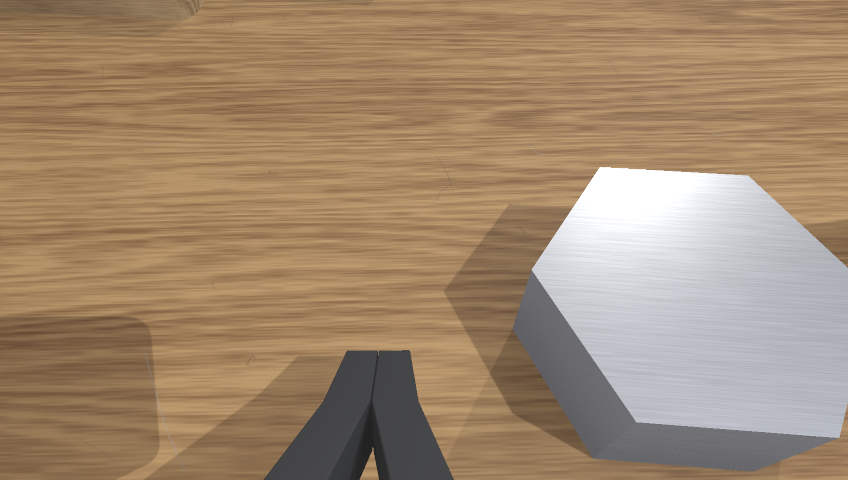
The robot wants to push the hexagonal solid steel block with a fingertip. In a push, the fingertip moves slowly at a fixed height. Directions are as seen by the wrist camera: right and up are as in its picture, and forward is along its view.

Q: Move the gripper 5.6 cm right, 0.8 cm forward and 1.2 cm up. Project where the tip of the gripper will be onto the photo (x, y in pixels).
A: (614, 313)

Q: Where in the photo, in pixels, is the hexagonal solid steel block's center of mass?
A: (673, 312)

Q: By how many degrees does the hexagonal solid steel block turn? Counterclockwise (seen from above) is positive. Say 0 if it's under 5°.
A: 0

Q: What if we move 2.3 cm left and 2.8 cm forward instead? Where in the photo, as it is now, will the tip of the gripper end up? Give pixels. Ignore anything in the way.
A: (302, 348)

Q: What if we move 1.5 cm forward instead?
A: (384, 359)
